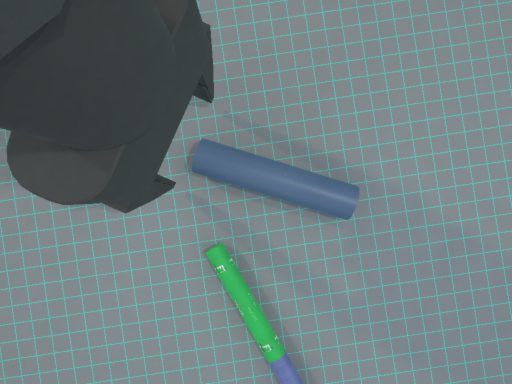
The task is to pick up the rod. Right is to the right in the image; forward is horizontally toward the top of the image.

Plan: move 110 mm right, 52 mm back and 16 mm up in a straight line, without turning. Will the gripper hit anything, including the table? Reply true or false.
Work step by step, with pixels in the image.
Path of the gripper's tip: (184, 138) to (327, 205)
Height above the table: 15 mm to 30 mm
Nothing is in the way.
Answer: false
